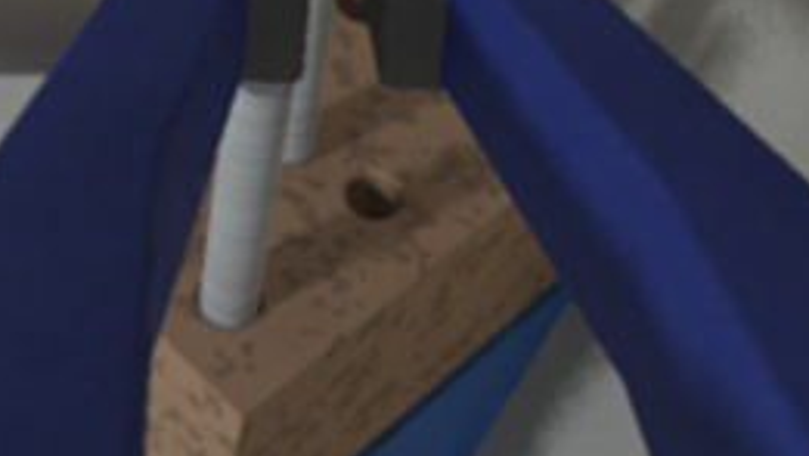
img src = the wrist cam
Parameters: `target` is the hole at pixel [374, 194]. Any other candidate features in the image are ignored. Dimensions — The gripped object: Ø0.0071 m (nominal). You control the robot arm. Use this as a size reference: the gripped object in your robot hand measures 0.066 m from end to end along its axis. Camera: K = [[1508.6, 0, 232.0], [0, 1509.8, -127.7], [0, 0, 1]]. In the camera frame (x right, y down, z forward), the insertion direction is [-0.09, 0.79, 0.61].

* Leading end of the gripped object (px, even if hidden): (288, 147)
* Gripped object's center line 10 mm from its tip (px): (294, 94)
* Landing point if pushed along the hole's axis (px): (287, 151)
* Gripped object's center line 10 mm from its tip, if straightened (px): (297, 95)

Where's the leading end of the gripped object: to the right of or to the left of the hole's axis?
Left

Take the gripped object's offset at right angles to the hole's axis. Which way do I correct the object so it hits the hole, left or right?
right

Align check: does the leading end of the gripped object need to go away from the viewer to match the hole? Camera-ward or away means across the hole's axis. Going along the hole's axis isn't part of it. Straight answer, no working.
No
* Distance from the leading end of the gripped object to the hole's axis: 13 mm
